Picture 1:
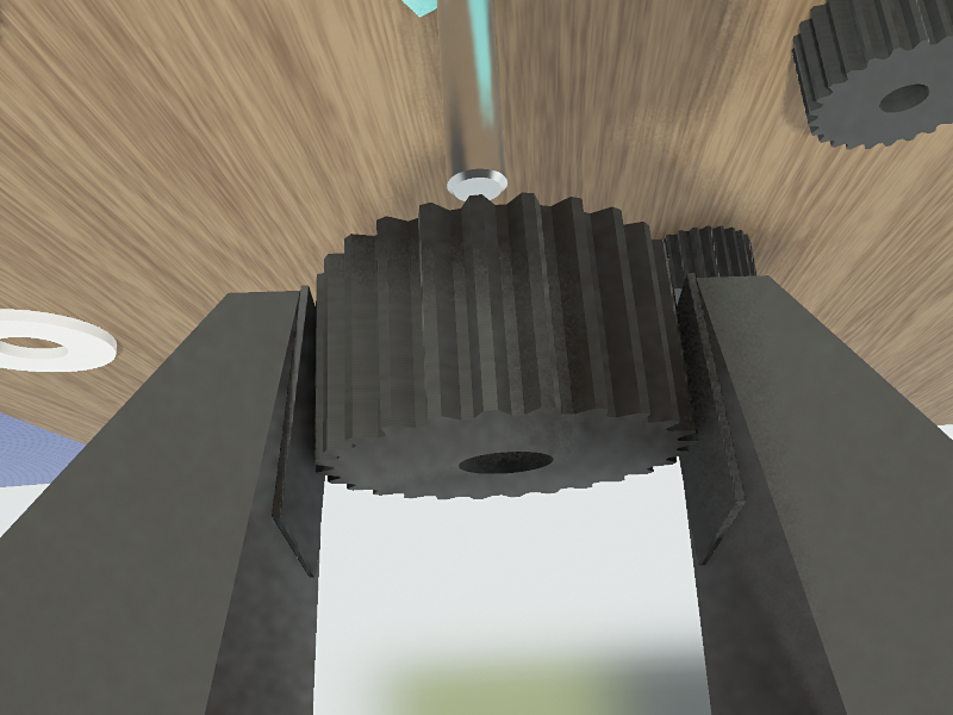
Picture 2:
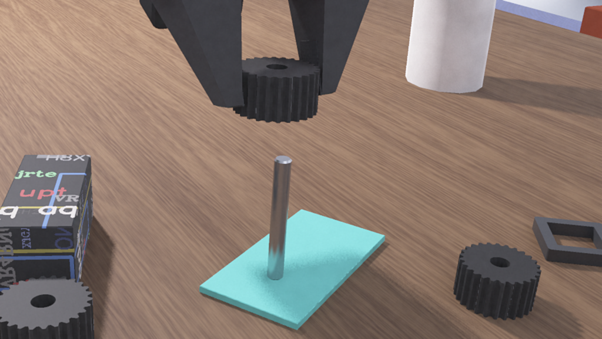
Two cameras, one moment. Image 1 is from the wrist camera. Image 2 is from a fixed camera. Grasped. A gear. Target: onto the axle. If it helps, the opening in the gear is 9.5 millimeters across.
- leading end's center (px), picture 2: (275, 109)
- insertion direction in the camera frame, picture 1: [-0.06, -0.95, 0.31]
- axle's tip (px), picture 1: (477, 190)

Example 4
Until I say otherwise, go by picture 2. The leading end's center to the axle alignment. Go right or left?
right

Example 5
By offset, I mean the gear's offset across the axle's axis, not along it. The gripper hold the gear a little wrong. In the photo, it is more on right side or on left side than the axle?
Left side

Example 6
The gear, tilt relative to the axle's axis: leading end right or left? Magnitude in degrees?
1° right

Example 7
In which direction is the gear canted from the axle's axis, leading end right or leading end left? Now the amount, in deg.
1° right
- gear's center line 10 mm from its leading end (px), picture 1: (499, 374)
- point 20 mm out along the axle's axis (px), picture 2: (286, 115)
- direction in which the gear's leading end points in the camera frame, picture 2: [-0.06, 0.93, 0.37]

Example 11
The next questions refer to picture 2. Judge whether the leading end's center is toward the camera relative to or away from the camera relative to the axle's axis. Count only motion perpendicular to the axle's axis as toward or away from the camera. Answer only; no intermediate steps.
away

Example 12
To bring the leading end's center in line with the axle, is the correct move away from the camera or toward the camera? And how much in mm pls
10.3 mm toward
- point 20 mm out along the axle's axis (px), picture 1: (487, 336)
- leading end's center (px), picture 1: (492, 287)

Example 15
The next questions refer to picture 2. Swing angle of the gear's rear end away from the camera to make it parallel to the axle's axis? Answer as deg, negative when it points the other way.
-2
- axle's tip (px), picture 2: (283, 158)
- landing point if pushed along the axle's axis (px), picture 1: (481, 139)
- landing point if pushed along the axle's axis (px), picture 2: (272, 148)
